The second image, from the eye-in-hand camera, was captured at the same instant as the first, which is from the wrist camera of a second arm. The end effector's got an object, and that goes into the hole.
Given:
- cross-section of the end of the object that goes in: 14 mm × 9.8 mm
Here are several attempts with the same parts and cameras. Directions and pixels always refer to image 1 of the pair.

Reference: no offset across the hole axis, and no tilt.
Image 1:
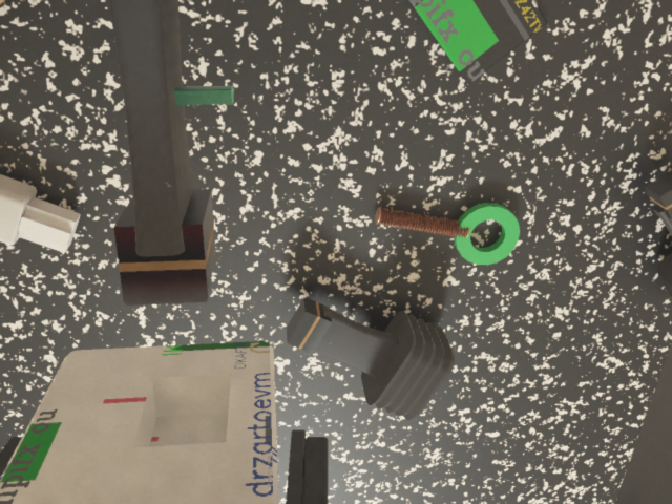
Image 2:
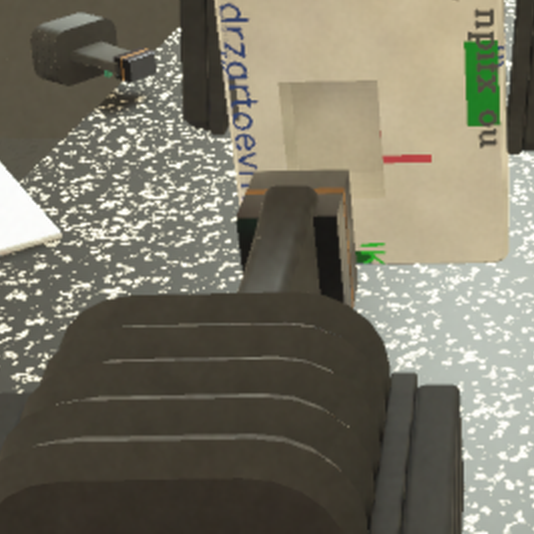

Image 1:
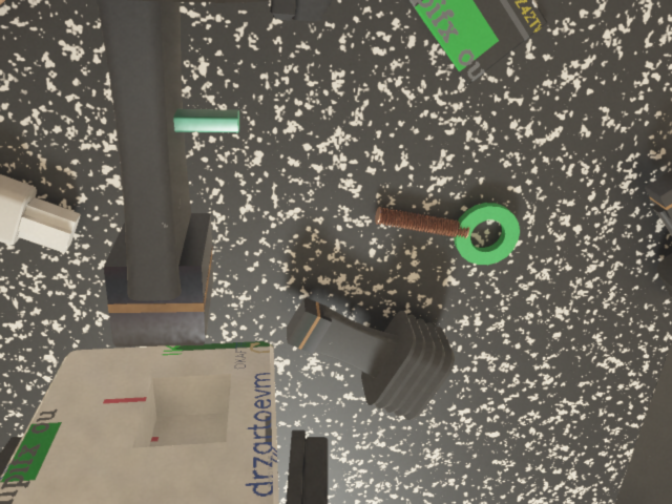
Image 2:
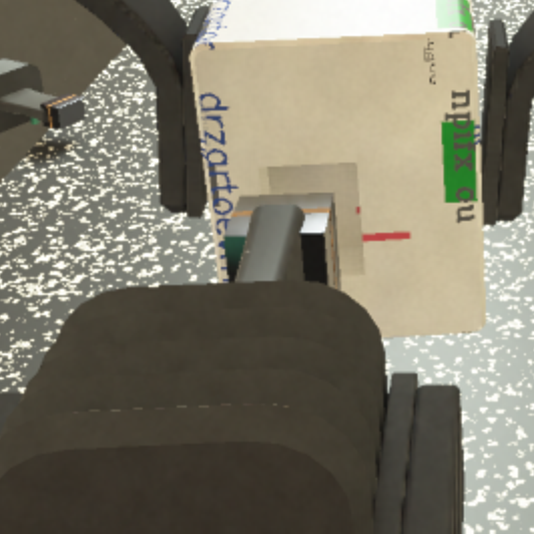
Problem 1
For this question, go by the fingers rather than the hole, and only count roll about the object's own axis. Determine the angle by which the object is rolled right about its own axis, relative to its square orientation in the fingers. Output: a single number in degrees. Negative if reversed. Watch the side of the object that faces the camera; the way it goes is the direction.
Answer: +0.3

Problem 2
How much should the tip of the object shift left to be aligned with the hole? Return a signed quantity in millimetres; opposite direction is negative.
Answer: -1

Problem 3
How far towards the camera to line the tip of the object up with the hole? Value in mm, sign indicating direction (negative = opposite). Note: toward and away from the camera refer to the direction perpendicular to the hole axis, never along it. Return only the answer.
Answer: -7

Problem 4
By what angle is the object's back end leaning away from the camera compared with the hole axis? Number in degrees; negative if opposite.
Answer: -4.5

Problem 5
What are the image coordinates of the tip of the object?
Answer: (168, 314)

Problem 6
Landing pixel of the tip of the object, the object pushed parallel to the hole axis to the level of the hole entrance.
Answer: (181, 440)

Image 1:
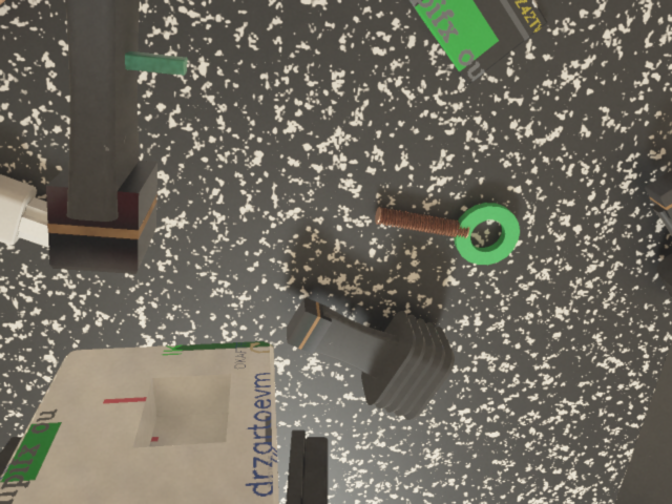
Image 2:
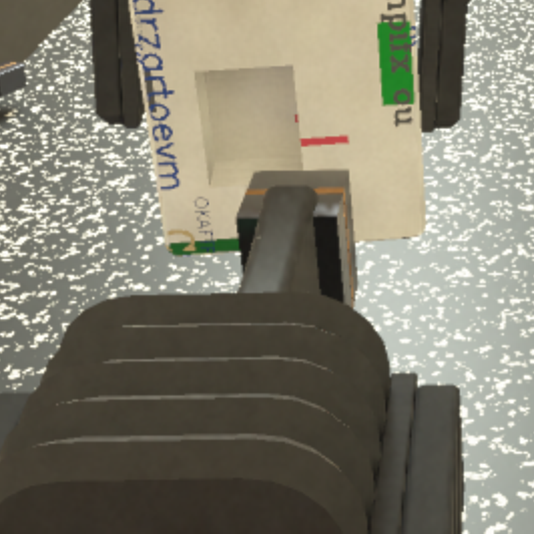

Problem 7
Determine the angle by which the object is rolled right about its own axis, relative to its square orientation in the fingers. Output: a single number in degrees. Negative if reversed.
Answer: 0.0

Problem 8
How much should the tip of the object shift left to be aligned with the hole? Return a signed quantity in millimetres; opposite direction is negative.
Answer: -8

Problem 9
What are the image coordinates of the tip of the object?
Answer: (107, 249)

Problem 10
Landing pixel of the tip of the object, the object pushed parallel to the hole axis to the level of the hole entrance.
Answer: (129, 409)
